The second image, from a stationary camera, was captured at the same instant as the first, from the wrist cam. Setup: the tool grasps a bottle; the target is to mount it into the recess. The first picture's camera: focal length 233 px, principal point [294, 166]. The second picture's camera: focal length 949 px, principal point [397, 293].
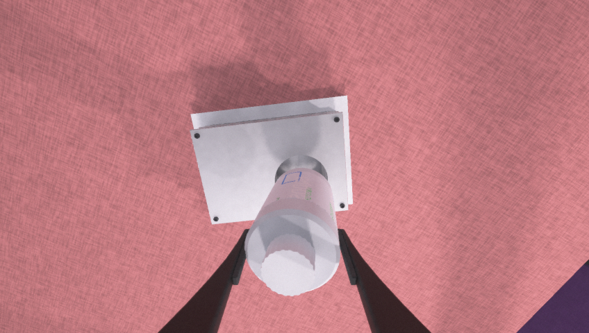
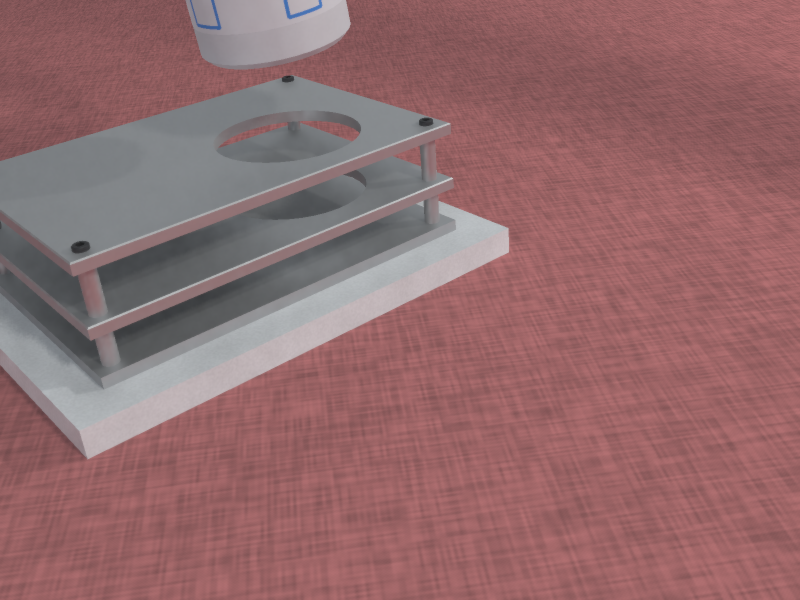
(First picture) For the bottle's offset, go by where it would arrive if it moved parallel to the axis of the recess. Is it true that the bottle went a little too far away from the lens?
Yes
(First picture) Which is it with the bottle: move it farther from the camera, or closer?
Move it closer to the camera, 1.7 mm.
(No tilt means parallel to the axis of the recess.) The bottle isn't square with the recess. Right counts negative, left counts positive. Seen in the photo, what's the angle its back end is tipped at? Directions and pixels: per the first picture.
6°
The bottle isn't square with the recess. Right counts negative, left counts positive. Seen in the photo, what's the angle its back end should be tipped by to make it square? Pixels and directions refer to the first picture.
-6°
